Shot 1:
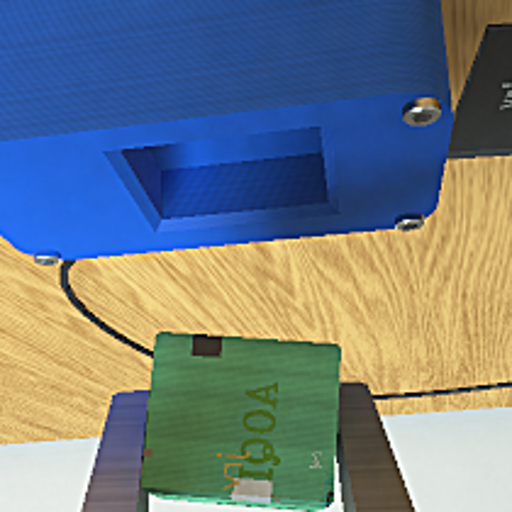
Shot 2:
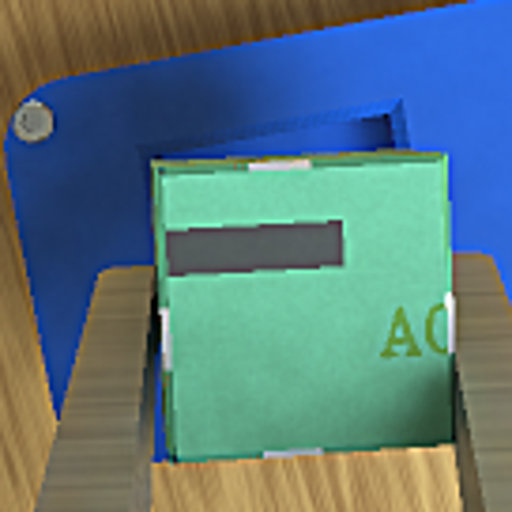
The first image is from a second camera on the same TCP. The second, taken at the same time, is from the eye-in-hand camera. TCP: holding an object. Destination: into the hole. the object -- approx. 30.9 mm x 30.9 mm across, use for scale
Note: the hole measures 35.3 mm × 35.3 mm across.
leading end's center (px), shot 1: (247, 354)
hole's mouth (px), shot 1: (231, 185)
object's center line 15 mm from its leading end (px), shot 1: (242, 436)
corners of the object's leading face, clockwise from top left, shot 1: (161, 331), (335, 343), (321, 374), (175, 363)
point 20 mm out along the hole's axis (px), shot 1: (236, 285)
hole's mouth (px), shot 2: (292, 253)
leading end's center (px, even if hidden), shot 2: (280, 281)
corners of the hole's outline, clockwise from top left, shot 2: (153, 156), (390, 113), (431, 350), (196, 390)
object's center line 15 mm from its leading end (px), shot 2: (295, 295)
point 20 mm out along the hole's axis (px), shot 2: (293, 274)
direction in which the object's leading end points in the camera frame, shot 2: [-0.07, -0.05, 1.00]
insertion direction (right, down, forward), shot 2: [0.04, -0.10, 0.99]
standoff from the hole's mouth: 32.9 mm
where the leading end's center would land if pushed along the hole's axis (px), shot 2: (281, 246)
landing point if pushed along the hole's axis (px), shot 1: (240, 187)
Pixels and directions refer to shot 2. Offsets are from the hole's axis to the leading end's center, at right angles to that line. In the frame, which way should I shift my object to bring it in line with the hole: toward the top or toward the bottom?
bottom
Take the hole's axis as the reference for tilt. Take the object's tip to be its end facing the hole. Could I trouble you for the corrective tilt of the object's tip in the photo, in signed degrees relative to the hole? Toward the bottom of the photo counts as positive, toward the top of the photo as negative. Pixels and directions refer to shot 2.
-2.5°
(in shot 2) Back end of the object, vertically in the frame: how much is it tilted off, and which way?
2.5°, up
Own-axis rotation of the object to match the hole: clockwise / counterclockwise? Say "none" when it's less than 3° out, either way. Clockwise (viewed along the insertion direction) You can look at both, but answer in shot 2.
counterclockwise
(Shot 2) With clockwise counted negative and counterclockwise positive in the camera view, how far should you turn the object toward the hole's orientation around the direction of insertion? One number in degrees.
+7.6°
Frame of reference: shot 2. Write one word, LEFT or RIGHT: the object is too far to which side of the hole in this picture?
LEFT
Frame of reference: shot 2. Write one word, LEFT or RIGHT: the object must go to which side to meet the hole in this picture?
RIGHT
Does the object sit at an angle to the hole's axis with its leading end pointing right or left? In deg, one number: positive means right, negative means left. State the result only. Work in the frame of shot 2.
-6.5
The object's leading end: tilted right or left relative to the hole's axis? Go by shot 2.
left
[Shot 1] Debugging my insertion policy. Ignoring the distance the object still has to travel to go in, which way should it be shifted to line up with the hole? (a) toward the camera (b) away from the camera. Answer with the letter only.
a
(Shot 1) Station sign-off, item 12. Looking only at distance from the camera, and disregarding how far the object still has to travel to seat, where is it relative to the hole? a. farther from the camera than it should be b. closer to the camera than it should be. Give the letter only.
a
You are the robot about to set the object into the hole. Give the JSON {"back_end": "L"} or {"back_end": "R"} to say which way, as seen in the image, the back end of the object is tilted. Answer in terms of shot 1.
{"back_end": "L"}
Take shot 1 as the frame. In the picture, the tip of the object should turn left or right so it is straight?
left
